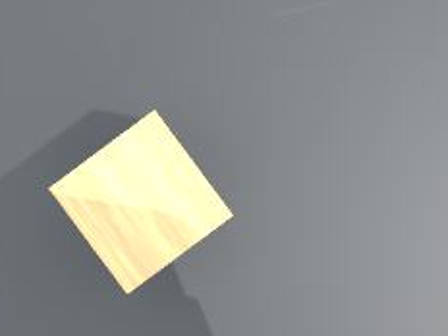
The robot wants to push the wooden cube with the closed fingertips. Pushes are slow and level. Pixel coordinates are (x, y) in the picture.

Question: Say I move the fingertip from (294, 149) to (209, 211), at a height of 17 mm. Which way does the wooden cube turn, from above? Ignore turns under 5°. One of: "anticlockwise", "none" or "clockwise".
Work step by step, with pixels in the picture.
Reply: In the picture, it goes mostly left.
The center of mass is at (145, 203).
The push's line passes below the center of mass.
Pushing left, below the center of mass, turns it clockwise.
Answer: clockwise
